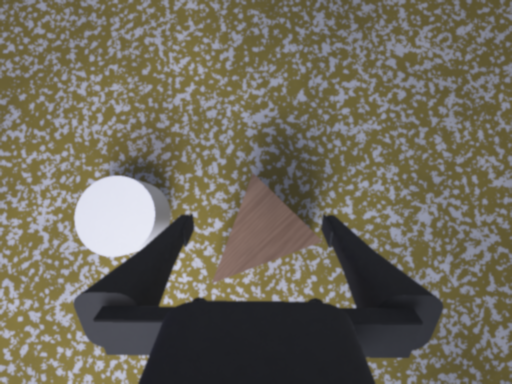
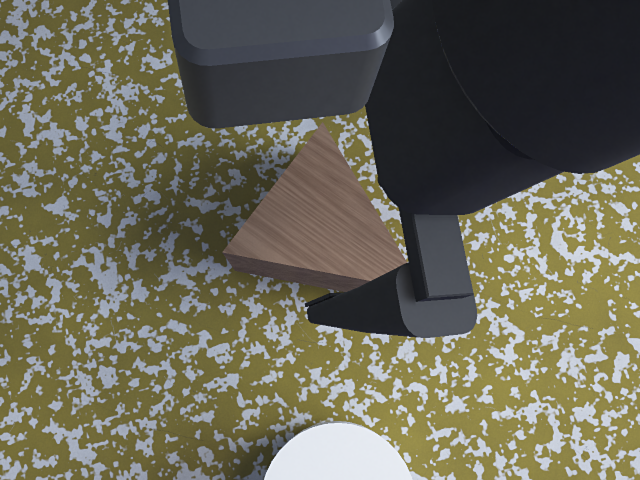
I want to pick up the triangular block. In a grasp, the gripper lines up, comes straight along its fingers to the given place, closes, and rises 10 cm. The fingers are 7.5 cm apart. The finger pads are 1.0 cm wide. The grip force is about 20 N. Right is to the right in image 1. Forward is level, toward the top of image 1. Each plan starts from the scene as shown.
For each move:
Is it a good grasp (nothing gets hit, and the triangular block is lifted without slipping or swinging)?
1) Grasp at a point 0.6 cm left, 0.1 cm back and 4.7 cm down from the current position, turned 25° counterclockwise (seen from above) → No
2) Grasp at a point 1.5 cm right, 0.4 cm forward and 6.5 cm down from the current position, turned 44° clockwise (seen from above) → Yes
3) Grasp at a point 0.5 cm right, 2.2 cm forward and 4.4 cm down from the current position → No
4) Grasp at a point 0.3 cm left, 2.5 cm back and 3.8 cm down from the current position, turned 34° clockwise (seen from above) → No
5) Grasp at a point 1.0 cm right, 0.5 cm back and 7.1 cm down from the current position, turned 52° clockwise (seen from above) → Yes
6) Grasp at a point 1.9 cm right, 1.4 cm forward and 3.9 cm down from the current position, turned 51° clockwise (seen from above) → No
